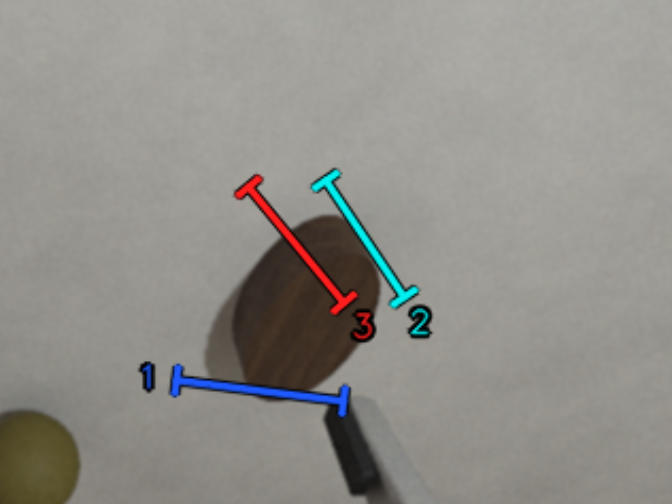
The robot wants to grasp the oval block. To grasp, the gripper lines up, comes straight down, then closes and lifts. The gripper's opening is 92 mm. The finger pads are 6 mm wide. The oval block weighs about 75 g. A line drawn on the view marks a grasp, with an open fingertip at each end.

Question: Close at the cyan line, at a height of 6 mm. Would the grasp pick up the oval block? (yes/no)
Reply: no
